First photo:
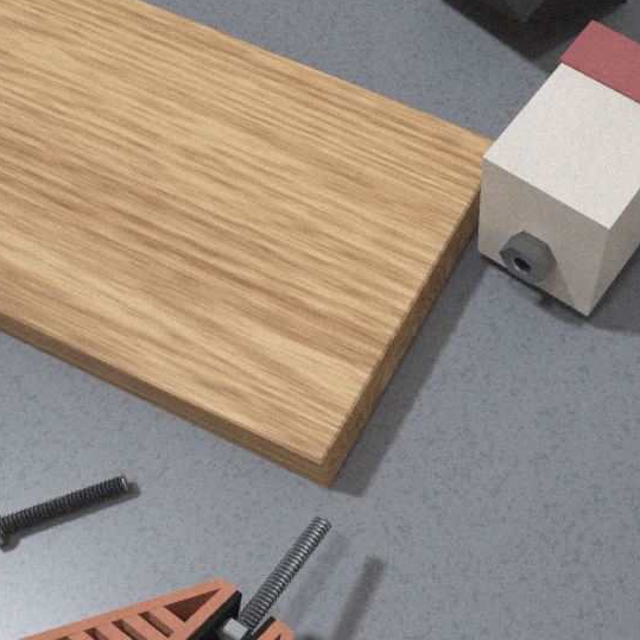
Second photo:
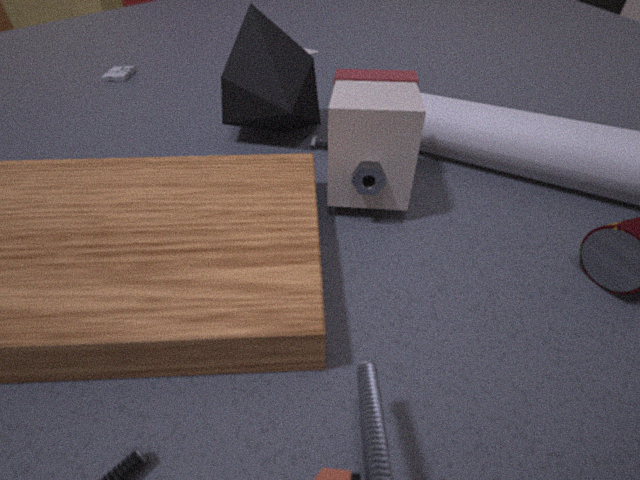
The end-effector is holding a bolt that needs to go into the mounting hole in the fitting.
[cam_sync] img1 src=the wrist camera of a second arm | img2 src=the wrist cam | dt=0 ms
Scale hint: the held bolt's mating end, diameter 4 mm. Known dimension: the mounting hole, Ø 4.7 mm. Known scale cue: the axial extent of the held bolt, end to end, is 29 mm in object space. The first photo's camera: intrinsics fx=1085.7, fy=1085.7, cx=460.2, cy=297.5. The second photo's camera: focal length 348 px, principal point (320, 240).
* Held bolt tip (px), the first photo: (323, 521)
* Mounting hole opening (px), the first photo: (521, 266)
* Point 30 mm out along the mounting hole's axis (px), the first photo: (442, 367)
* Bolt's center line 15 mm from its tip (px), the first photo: (277, 581)
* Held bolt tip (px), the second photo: (366, 368)
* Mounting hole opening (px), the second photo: (368, 182)
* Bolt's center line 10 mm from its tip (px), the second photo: (371, 413)
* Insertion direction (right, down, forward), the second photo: [0.11, -0.64, 0.76]
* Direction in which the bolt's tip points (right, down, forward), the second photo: [0.04, -0.42, 0.91]
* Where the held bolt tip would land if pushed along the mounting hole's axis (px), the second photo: (368, 182)
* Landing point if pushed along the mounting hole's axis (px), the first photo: (521, 266)

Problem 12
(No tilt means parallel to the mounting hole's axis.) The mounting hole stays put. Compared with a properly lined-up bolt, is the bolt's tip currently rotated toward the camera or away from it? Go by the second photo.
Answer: The tip is rotated 15° away from the camera.

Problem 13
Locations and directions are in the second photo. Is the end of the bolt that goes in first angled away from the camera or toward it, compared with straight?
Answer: away

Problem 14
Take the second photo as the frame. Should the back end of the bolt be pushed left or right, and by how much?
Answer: Left, 5°
